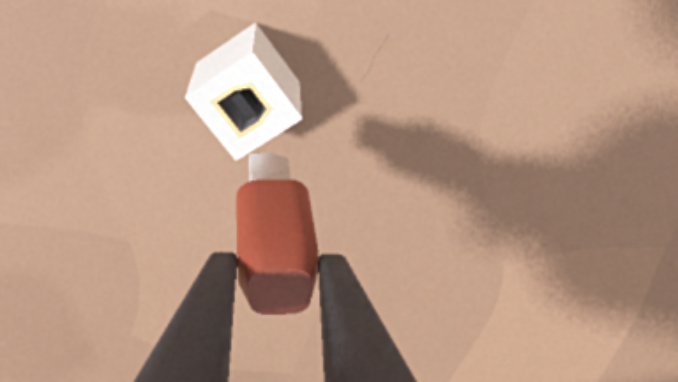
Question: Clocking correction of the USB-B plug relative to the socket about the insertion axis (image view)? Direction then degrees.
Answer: CCW 36 deg

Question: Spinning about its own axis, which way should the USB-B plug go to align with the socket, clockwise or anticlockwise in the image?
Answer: It should go anticlockwise.

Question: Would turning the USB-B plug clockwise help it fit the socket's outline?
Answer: No.

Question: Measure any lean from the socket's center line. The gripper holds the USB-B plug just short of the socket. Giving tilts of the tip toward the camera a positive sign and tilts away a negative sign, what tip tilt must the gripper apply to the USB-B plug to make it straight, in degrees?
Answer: -6°

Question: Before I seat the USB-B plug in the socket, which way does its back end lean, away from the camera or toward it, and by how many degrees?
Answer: Away from the camera, by 6 degrees.

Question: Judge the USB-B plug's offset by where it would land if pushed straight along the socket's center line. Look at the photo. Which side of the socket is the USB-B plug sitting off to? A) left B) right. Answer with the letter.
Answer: B

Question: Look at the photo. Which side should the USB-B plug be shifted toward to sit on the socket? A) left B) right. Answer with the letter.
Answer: A

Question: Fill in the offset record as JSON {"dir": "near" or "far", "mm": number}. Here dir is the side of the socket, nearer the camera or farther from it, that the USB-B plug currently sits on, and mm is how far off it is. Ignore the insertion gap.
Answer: {"dir": "far", "mm": 7.0}

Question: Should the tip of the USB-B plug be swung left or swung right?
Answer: It should be swung right.
